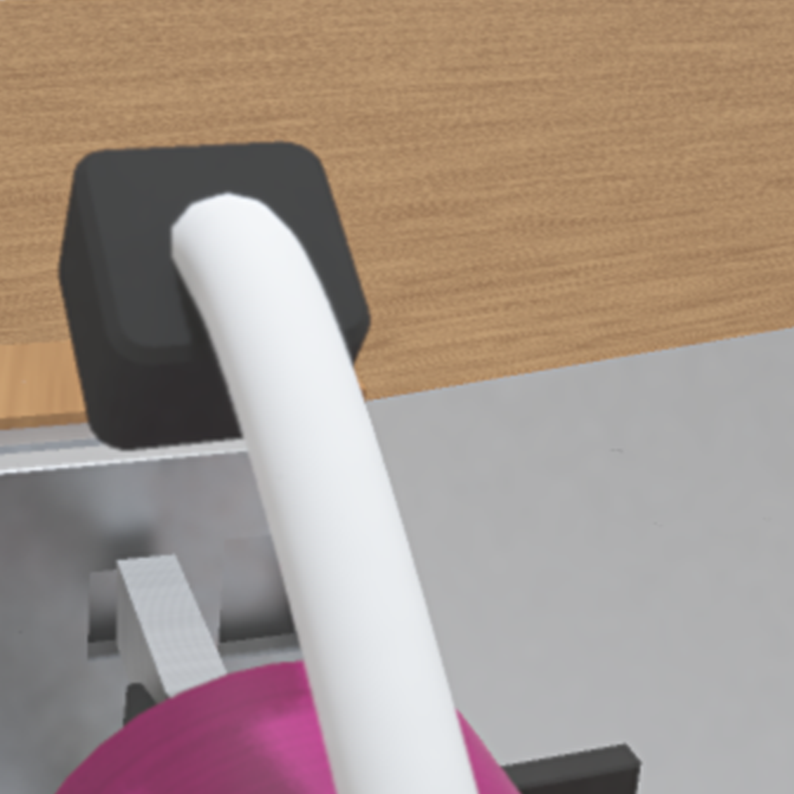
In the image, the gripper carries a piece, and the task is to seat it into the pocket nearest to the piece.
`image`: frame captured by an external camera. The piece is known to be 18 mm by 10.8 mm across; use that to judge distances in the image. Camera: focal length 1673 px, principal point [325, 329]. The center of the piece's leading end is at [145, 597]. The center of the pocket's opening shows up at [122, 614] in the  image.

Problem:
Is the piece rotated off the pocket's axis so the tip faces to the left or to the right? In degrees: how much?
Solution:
right, 1°
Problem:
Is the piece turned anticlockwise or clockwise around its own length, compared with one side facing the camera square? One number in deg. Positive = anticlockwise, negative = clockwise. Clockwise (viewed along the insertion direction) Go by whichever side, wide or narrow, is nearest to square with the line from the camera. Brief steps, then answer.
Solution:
Across its tip, its midline runs from [120, 600] to [168, 595]
Square to the camera, that would run from [122, 607] to [167, 588]
So it's rolled about 18° clockwise
Answer: -18
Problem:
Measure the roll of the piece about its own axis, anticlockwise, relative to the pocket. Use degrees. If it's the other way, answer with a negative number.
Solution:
1
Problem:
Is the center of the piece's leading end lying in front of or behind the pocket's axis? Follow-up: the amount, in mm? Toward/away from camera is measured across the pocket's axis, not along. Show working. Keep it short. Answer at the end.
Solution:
Tip at [145, 597], pocket at [122, 614]
Gap along the axis ≈ 5.5 mm
Pushed straight in, it lands at [138, 582]
Its miss has a component of 22.8 px toward the viewer
Scale that way ≈ 4.28 px/mm
Offset = 22.8 / 4.28 = 5.3 mm
Answer: in front, 5.3 mm
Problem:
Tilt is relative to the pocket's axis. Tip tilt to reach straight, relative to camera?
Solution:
4° toward the camera.
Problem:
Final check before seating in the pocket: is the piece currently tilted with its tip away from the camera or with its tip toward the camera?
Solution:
It is tilted with its tip 4° away from the camera.
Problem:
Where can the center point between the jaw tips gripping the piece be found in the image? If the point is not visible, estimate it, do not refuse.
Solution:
[174, 685]
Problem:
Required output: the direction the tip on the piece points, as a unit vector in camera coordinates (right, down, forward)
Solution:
[-0.29, -0.36, 0.89]
